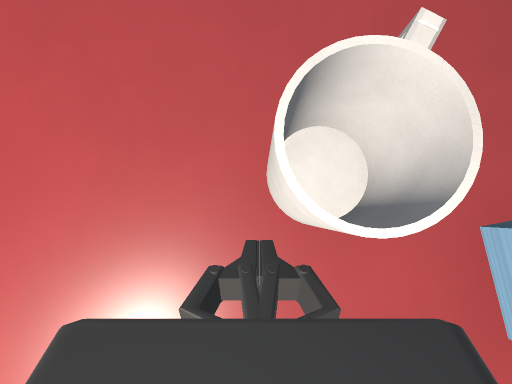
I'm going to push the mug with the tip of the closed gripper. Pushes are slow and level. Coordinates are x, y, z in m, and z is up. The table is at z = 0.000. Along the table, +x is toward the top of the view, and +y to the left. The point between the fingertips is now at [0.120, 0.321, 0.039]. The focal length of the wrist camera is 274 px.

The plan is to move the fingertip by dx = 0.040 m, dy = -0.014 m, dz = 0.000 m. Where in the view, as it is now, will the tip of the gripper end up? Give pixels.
[283, 182]

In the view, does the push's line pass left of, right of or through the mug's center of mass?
Left of it

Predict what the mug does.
It slides, and turns clockwise by about 5° (seen from above).

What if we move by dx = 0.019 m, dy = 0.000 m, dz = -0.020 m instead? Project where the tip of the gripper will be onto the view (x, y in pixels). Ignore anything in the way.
[259, 217]

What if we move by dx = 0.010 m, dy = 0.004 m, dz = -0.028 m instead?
[252, 231]

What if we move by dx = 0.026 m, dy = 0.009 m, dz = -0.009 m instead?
[245, 206]

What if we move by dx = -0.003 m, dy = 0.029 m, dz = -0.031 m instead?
[216, 249]

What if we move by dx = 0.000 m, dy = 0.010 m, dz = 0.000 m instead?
[241, 251]

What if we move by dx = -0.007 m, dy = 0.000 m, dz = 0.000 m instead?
[259, 263]
